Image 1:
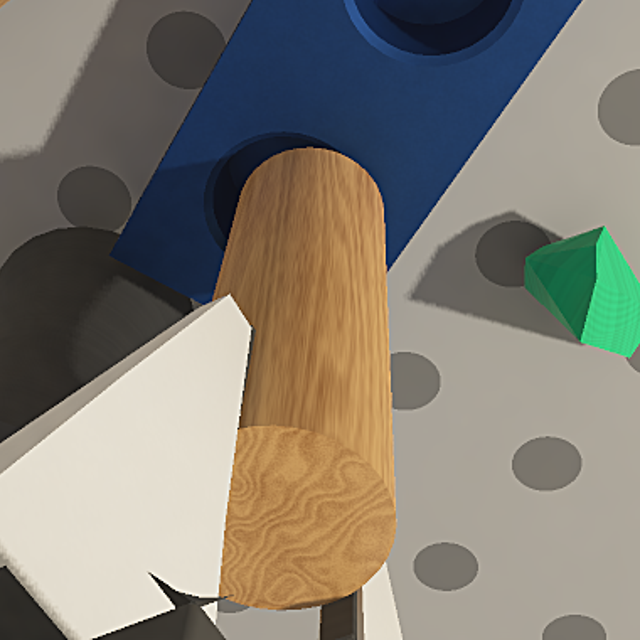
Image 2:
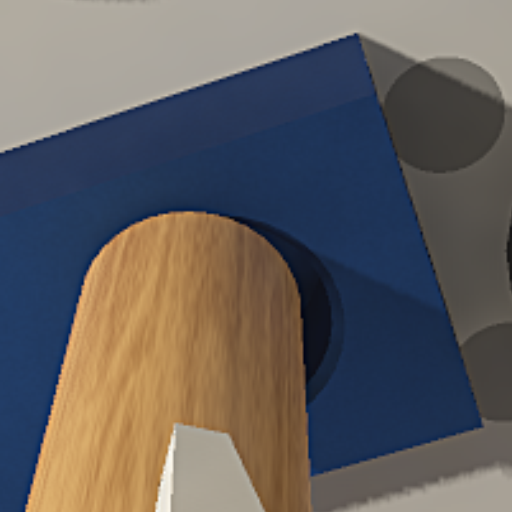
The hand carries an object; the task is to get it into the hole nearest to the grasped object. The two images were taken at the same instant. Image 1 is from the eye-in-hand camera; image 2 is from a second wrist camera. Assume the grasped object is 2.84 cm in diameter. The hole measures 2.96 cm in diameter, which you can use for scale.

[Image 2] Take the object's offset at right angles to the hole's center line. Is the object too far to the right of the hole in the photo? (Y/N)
N

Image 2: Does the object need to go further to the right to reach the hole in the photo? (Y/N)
Y

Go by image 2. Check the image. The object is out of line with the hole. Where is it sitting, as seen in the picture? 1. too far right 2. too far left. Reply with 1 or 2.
2

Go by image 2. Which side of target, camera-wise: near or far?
Near.

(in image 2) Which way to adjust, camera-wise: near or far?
Far.

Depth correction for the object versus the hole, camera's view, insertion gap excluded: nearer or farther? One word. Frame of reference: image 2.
farther
